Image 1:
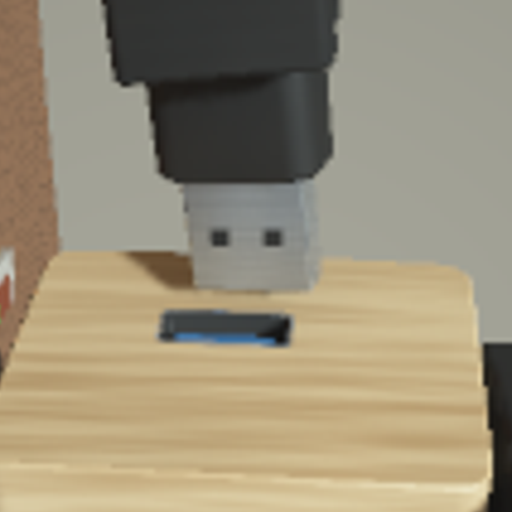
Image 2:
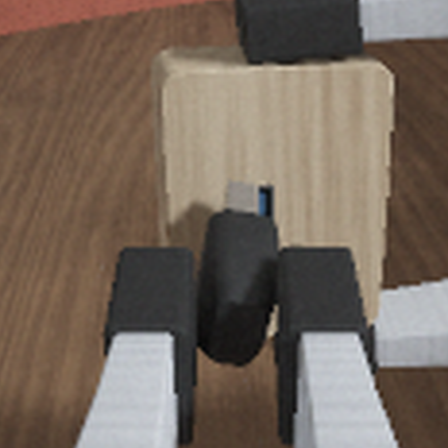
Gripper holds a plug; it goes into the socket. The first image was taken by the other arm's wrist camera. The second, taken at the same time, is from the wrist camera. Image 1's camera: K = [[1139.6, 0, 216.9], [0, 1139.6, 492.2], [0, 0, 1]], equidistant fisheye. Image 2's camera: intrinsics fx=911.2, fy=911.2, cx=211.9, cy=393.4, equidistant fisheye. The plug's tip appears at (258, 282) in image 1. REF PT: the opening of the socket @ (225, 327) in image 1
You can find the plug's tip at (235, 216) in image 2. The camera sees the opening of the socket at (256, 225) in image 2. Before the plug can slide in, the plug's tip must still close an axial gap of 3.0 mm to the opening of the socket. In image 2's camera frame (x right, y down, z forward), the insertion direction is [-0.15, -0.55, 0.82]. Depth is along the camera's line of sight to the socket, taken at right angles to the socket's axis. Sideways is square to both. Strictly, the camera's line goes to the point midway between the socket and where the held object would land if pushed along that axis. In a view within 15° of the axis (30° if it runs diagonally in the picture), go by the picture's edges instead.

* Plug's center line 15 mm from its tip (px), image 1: (243, 137)
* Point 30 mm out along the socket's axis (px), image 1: (217, 39)
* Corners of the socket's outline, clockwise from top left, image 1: (166, 310), (290, 316), (287, 345), (159, 339)
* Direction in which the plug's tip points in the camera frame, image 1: [0.11, 0.82, 0.56]
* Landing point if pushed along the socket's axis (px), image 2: (232, 209)
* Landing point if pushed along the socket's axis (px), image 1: (258, 307)
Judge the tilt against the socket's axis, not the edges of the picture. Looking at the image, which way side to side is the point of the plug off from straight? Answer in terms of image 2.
Right
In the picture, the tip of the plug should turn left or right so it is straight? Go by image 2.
left
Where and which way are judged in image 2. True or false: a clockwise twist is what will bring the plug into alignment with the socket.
False
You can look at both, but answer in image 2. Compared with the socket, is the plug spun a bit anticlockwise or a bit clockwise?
clockwise
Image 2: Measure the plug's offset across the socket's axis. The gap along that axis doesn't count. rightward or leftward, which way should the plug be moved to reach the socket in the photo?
rightward
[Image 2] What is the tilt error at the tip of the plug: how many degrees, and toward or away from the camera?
2° toward the camera
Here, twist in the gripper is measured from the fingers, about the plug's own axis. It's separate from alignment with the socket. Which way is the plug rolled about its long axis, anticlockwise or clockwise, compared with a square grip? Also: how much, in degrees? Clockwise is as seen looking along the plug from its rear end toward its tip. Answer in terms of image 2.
Clockwise, 11°
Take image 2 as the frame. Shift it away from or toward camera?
Away
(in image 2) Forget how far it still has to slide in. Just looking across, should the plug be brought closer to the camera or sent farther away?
farther away
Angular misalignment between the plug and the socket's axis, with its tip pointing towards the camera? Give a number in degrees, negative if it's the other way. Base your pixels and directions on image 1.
10
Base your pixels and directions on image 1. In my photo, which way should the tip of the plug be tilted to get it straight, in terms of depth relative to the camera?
Away from the camera
